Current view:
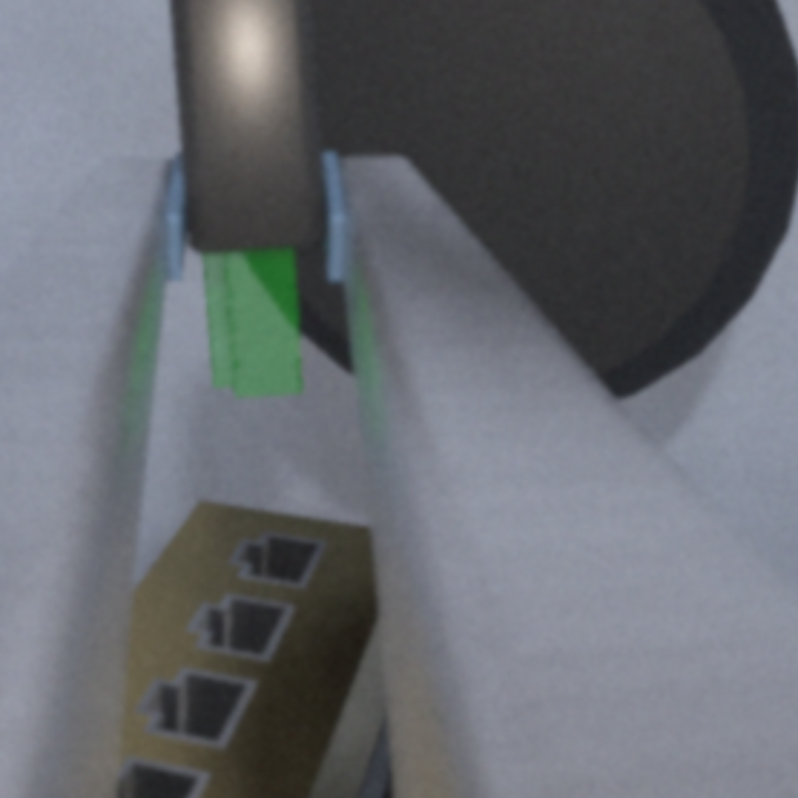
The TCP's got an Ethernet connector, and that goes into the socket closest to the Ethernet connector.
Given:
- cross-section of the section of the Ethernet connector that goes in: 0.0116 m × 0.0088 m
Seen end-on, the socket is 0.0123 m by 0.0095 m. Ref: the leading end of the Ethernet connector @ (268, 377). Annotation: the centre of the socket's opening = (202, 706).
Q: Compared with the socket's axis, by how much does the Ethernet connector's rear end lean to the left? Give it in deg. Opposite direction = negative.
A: 6.7
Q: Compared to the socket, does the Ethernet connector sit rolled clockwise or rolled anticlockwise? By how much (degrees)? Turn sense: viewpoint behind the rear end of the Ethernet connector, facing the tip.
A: Anticlockwise, 15.1°
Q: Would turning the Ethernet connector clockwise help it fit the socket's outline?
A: Yes.
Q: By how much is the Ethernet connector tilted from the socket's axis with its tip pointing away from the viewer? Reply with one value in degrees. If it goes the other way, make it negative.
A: -1.4
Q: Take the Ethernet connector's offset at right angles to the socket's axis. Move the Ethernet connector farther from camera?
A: Yes
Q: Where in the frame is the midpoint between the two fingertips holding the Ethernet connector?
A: (255, 181)
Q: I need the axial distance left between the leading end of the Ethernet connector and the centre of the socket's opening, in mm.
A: 41.0 mm
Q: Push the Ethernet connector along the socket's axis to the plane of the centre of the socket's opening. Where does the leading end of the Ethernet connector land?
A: (249, 714)
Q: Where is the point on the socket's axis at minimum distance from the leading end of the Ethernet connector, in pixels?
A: (215, 371)
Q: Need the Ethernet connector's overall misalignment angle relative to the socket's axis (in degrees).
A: 6.9°
